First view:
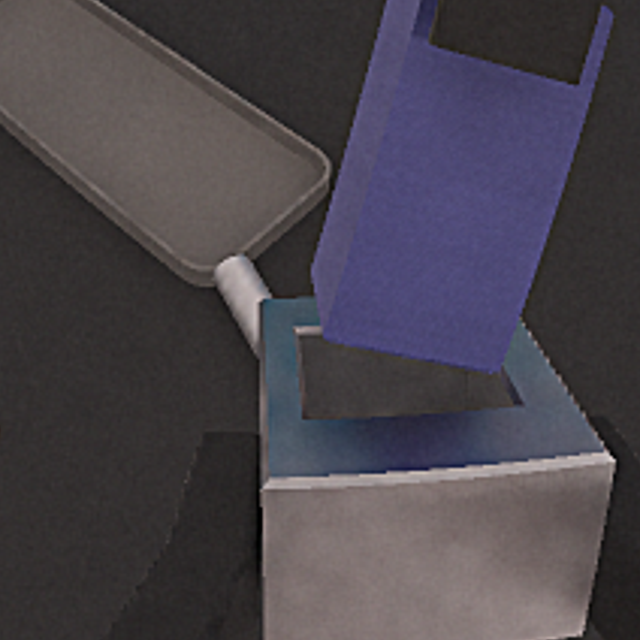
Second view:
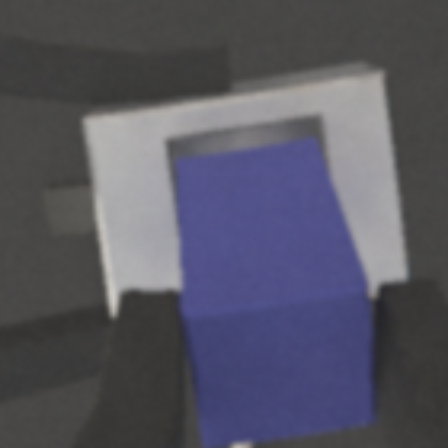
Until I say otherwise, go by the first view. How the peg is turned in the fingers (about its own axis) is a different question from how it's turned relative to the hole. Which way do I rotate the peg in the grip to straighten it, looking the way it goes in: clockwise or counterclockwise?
clockwise
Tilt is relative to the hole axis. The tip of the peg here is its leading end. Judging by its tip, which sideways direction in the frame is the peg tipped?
Left
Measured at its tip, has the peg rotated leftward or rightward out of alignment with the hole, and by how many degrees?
Leftward, 16°
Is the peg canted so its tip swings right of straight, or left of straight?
Left
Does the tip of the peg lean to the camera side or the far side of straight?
It leans to the camera side, by 3°.
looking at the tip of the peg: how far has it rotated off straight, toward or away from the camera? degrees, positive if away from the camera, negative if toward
-3°
